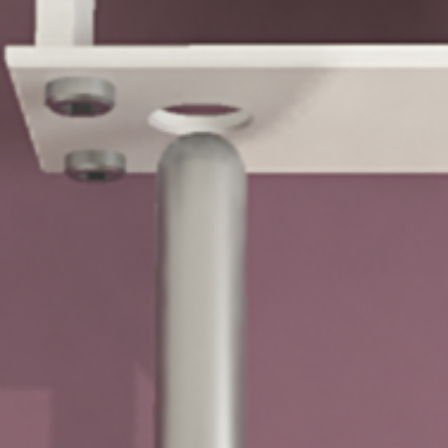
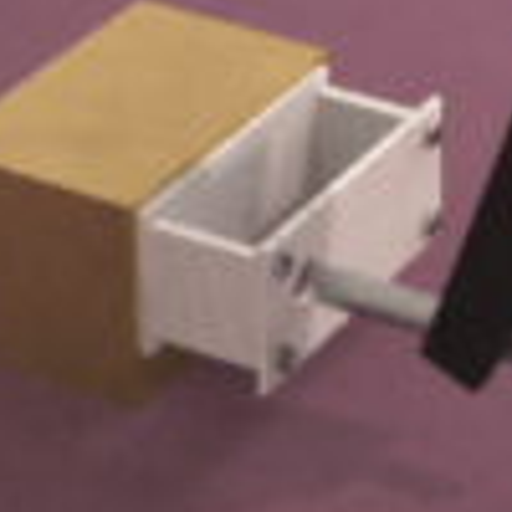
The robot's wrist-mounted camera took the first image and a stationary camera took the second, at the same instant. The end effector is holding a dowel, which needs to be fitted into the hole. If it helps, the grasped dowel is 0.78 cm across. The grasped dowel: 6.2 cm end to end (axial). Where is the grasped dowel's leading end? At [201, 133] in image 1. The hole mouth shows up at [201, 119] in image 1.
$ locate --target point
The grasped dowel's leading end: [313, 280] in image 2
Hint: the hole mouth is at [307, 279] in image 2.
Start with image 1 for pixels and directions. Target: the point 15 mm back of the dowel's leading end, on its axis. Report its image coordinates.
[201, 304]

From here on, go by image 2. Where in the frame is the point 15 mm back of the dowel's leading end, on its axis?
[382, 302]

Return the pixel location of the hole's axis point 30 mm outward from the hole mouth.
[446, 322]

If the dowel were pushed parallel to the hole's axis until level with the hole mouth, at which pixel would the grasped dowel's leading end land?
[307, 279]

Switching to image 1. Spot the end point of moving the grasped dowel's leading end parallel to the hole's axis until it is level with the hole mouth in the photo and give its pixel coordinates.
[201, 119]
